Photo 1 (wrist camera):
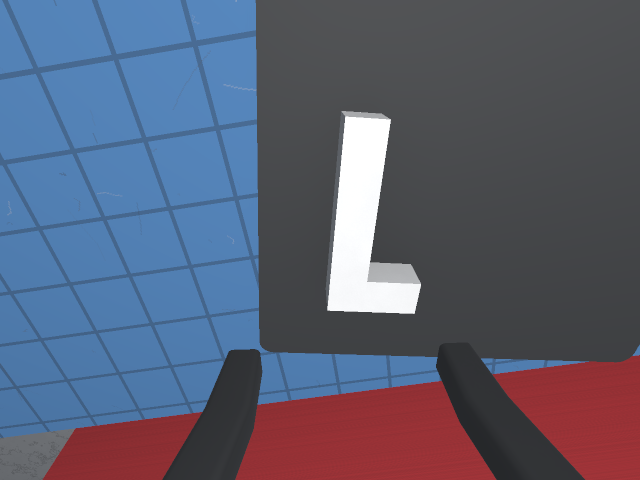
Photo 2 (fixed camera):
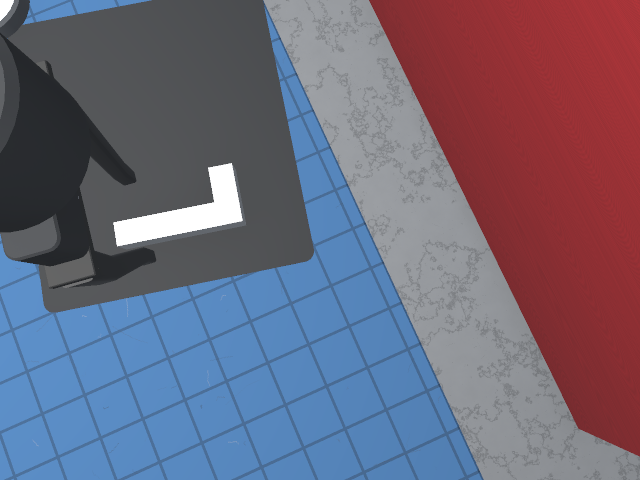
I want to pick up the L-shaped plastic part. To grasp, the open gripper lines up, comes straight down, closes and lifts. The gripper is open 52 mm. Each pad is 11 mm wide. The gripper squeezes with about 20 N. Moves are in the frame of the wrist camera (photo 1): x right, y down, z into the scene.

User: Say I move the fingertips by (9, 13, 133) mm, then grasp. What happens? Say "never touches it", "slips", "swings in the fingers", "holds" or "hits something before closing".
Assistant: hits something before closing

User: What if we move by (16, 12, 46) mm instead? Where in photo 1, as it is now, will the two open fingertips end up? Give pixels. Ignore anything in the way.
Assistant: (317, 353) and (440, 349)

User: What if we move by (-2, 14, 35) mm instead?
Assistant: (271, 367) and (403, 363)
